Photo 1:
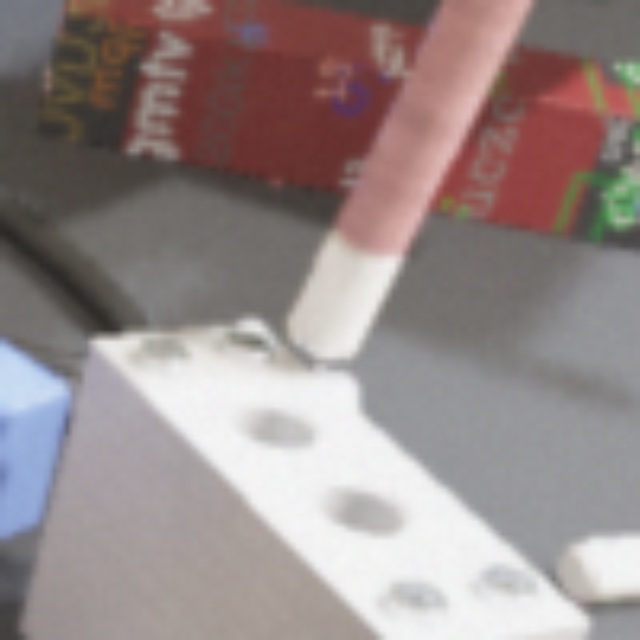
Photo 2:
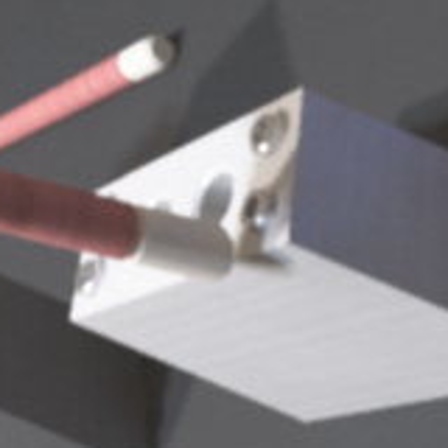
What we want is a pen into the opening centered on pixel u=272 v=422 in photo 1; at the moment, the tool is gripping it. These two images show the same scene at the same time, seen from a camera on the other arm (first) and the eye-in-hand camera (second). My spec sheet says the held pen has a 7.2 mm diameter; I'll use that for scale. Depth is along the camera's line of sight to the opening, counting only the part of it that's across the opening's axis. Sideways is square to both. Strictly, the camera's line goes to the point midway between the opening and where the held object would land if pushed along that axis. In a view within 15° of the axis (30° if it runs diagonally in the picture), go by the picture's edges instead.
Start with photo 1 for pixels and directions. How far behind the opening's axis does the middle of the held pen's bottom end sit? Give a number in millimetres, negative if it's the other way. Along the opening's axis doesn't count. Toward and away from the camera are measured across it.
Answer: +14

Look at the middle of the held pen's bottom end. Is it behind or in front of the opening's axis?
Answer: behind

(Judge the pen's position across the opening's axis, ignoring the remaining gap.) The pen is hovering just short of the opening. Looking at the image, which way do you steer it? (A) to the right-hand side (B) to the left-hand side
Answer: B

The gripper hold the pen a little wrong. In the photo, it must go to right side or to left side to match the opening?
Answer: Left side

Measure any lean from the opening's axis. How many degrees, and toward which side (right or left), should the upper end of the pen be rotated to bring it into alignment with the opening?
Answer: 8° to the left
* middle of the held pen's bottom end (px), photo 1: (317, 344)
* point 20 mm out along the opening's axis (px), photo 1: (326, 248)
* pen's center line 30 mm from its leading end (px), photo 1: (443, 88)
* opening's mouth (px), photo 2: (212, 199)
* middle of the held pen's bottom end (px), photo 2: (223, 255)
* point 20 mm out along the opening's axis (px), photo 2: (73, 140)
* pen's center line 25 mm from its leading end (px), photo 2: (29, 207)
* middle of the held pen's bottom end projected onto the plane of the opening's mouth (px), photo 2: (242, 264)
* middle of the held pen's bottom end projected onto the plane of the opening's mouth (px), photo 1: (310, 365)
